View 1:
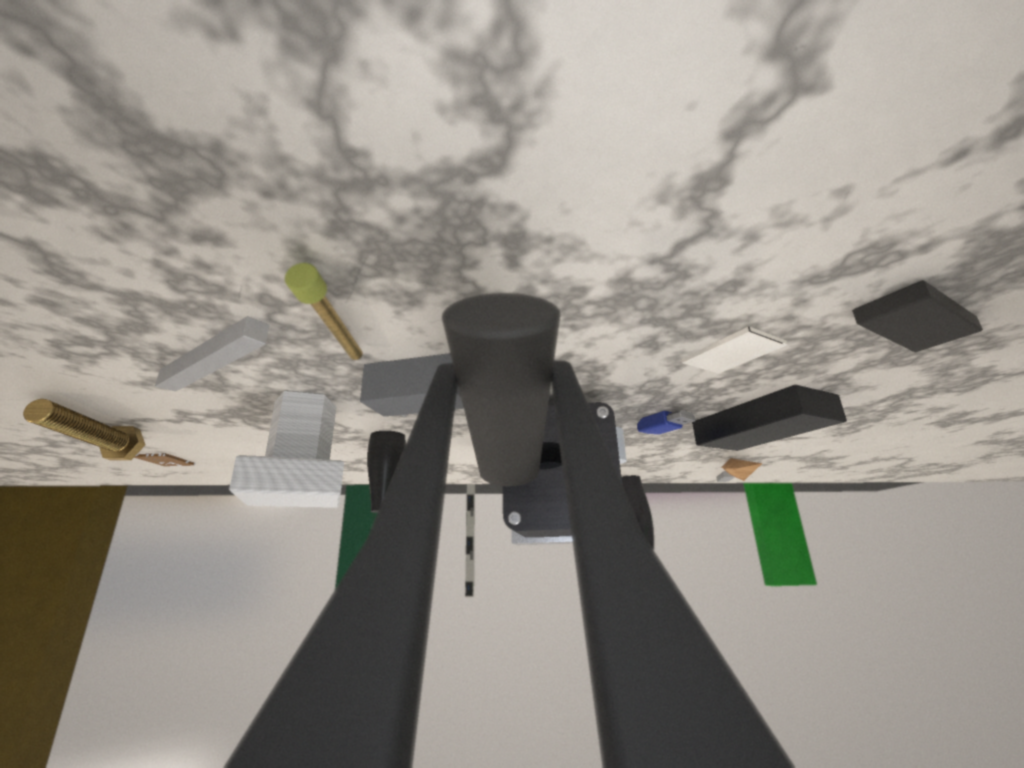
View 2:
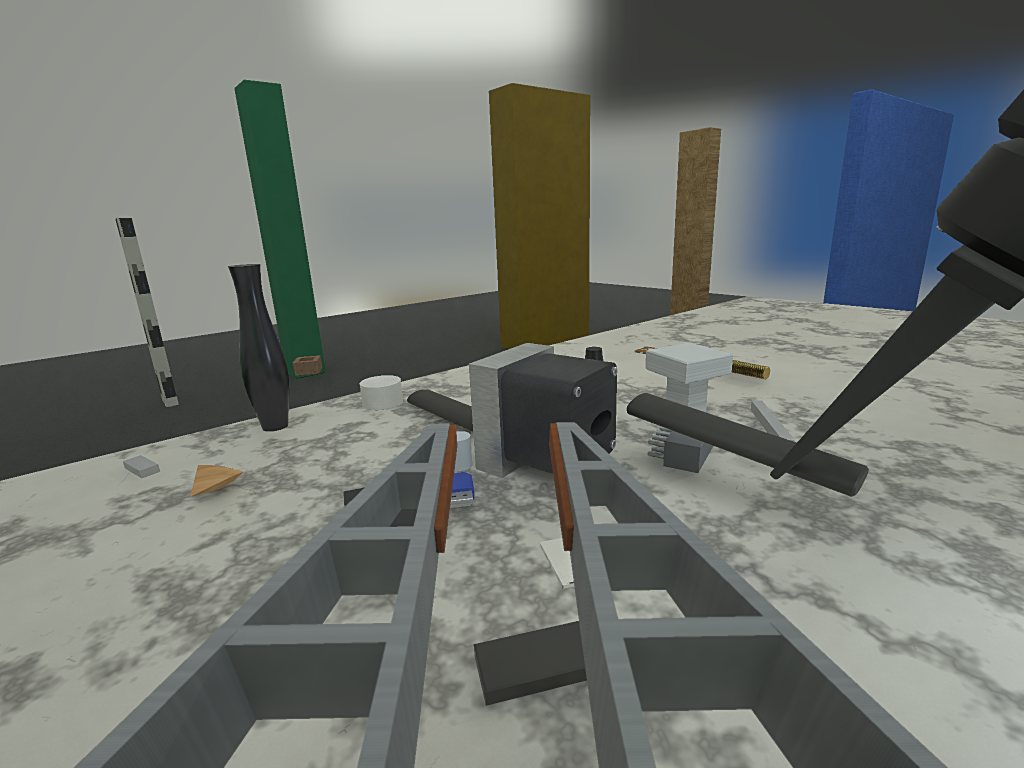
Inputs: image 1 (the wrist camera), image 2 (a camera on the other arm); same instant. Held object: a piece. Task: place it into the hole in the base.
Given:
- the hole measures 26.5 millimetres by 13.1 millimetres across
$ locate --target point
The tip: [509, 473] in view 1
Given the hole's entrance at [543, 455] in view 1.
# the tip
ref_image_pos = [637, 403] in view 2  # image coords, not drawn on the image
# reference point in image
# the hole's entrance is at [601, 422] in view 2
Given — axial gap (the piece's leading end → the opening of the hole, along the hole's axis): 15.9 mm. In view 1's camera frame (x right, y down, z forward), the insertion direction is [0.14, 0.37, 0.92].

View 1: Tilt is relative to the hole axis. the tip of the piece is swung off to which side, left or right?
left

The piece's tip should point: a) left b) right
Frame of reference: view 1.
b

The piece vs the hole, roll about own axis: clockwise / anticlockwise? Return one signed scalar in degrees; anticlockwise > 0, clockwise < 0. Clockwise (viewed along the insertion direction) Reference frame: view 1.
0
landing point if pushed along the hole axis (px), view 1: [514, 479]

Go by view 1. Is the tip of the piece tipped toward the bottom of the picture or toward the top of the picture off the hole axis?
down

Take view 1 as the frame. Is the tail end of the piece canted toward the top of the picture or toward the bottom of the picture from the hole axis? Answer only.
up
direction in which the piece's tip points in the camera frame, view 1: [0.01, 0.47, 0.88]
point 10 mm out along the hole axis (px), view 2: [616, 426]
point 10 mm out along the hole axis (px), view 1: [541, 450]
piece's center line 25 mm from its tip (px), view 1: [508, 453]
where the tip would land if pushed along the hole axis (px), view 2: [612, 398]

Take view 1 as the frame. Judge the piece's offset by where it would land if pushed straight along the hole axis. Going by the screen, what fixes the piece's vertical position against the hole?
Bring it higher

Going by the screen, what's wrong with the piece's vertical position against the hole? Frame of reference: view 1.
It's low
